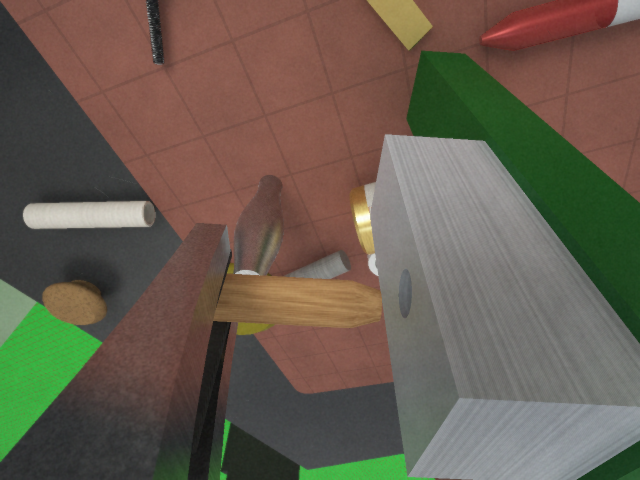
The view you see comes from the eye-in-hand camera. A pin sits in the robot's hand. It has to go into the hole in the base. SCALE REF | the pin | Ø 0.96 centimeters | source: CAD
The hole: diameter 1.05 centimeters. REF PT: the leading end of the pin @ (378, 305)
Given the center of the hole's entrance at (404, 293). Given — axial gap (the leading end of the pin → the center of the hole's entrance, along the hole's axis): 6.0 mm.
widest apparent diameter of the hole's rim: 50 px
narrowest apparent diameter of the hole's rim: 13 px
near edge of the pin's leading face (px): (382, 306)
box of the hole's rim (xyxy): [398, 268, 411, 318]
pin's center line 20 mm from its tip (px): (281, 300)
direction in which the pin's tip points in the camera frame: [1.00, 0.06, 0.02]
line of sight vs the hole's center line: 75°
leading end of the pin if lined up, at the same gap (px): (376, 291)
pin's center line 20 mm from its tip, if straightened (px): (281, 300)
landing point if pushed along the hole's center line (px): (408, 307)
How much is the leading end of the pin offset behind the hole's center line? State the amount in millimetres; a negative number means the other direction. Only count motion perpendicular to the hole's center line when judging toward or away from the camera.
-2.7
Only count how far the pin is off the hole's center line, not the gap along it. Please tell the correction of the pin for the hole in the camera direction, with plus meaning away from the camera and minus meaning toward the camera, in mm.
+2.7 mm
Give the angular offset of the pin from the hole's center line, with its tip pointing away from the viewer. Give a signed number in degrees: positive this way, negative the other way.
0
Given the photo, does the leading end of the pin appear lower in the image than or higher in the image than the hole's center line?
lower
